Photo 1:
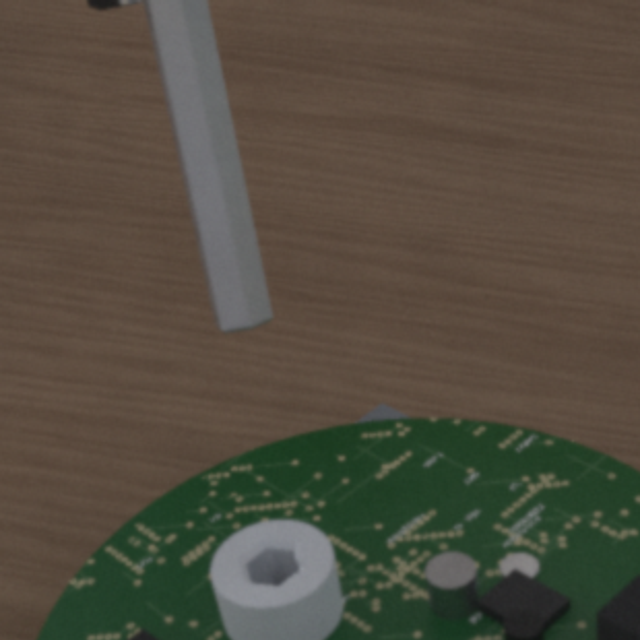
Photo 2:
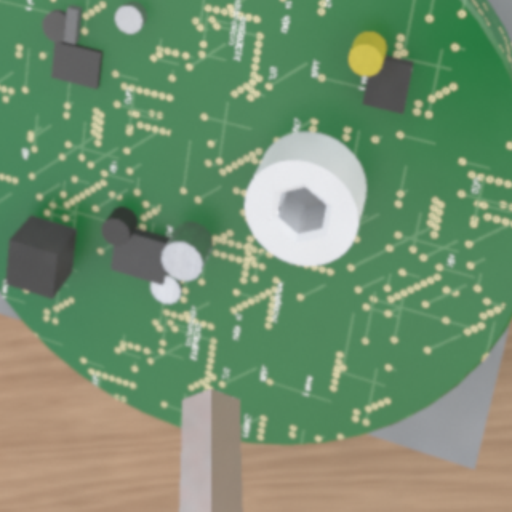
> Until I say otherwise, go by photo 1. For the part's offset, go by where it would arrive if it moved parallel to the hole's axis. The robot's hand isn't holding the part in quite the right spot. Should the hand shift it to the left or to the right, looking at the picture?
It should shift it to the left.
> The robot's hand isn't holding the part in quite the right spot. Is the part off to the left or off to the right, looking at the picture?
It's off to the right.
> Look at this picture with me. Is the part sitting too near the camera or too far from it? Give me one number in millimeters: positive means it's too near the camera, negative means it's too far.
+1 mm
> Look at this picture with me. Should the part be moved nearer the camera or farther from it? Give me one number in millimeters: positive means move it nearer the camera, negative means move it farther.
-1 mm
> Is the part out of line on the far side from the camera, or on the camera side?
On the camera side, 1 mm.
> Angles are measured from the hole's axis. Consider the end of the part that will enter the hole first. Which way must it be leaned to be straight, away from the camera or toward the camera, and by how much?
Away from the camera, 22°
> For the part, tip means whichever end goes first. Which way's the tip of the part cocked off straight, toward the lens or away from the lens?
Toward
